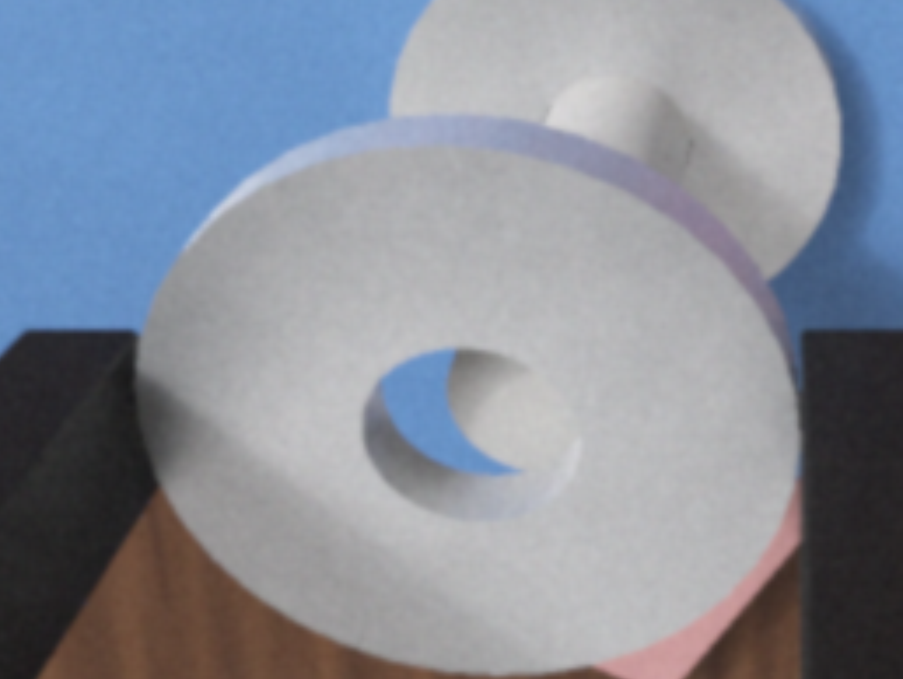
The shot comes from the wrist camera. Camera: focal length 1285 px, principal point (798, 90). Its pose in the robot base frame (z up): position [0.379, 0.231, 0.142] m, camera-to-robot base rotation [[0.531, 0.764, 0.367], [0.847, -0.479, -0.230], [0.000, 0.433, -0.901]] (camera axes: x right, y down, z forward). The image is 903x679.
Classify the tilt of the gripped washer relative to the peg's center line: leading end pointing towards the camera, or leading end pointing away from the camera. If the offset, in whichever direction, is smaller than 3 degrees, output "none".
none

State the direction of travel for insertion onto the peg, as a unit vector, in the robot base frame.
[0.00, 0.00, -1.00]

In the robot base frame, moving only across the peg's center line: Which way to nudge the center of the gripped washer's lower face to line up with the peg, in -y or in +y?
+y

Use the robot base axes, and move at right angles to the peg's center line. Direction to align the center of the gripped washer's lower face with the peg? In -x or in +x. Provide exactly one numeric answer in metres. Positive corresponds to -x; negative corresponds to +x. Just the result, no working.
-0.003

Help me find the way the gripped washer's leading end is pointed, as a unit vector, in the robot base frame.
[0.02, -0.01, -1.00]

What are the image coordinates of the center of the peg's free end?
(546, 397)

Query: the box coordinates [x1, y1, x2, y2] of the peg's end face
[446, 315, 646, 474]

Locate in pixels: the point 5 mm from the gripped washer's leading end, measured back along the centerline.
(471, 437)

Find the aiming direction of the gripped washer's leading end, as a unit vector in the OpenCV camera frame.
[0.00, -0.41, 0.91]

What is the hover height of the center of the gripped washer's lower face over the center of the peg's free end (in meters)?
0.001

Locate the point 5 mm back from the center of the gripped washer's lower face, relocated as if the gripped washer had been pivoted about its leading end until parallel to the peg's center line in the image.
(471, 438)

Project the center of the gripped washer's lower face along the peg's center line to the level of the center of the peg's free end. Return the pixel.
(488, 388)

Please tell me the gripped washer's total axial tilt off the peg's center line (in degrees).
1
